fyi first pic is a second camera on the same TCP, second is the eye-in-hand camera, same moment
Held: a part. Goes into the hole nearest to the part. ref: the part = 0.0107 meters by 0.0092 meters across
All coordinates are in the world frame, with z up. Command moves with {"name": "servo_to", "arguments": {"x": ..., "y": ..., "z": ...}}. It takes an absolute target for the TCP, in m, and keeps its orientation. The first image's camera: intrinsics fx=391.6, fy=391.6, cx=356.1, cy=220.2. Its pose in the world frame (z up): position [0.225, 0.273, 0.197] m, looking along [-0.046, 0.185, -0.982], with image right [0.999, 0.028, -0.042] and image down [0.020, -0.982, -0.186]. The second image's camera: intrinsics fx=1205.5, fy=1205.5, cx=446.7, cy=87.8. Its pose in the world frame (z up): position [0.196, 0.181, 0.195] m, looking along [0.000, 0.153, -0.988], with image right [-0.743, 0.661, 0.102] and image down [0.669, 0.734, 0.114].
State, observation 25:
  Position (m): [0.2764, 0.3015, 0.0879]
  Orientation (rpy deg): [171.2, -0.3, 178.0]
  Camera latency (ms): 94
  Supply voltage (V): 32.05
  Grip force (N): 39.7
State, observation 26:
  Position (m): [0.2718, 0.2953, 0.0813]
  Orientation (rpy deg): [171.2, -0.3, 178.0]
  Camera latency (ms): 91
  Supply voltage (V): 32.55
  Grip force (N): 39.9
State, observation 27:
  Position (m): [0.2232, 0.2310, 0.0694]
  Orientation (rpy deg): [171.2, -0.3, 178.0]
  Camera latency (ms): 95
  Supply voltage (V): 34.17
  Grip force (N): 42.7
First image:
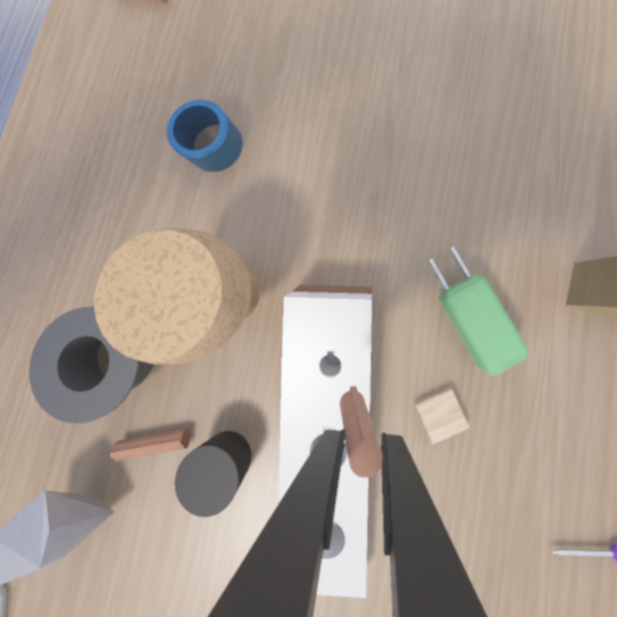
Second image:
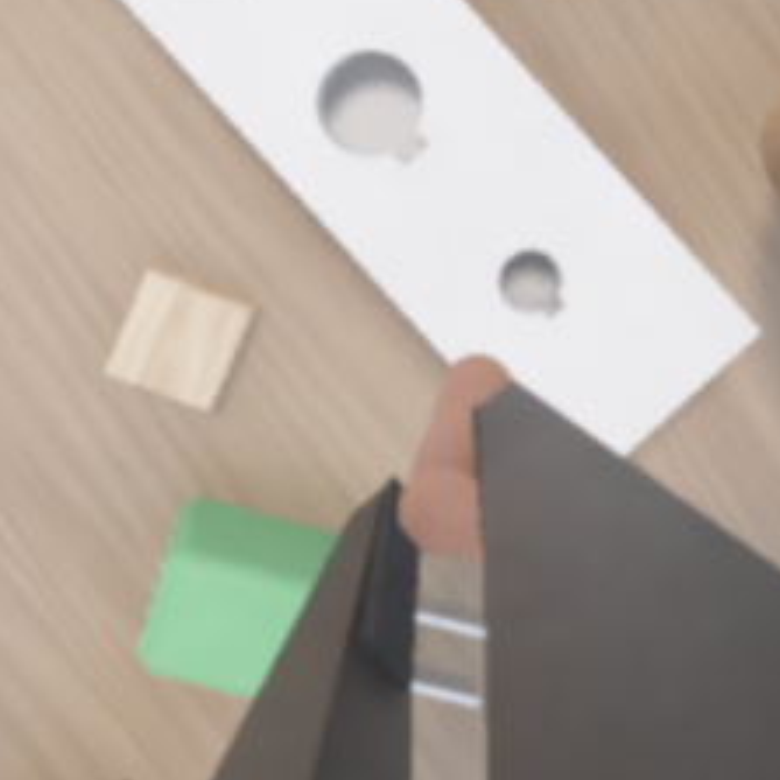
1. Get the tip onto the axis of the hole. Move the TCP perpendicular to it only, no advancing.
{"name": "servo_to", "arguments": {"x": 0.2113, "y": 0.2314, "z": 0.0695}}
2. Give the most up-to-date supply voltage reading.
34.17 V
